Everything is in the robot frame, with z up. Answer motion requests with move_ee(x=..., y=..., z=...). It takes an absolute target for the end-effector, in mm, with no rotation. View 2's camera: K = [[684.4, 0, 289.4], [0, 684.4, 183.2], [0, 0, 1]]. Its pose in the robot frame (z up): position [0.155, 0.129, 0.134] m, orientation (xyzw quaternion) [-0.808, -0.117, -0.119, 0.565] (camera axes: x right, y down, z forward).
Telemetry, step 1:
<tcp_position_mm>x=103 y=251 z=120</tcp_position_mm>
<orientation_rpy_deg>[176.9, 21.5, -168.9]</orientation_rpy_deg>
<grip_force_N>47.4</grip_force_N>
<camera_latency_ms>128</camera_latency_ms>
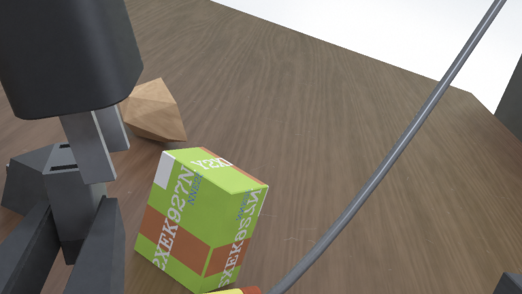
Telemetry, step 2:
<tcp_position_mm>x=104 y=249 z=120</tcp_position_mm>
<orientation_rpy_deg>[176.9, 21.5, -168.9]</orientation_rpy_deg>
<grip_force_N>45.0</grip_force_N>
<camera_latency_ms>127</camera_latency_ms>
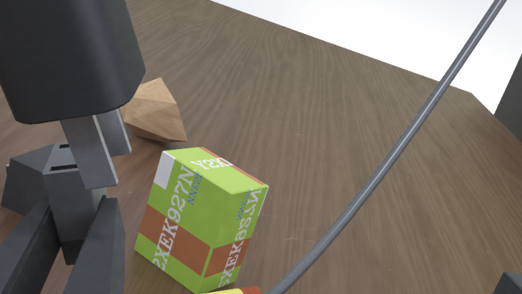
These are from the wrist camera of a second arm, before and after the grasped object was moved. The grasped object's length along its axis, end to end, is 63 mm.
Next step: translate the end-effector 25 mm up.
move_ee(x=104, y=249, z=145)
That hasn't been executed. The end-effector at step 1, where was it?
x=103 y=251 z=120
